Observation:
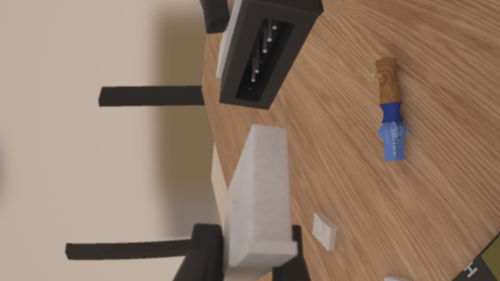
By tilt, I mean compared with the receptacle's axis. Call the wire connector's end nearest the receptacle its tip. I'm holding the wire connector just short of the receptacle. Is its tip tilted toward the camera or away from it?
Away from the camera.

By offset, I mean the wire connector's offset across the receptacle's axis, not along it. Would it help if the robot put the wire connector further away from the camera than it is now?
No

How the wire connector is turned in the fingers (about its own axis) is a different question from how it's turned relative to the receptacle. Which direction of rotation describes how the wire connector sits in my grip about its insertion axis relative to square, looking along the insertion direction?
Clockwise

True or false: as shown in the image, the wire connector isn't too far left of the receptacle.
False

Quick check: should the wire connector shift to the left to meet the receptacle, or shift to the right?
It should shift to the right.

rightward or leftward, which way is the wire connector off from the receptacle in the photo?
leftward
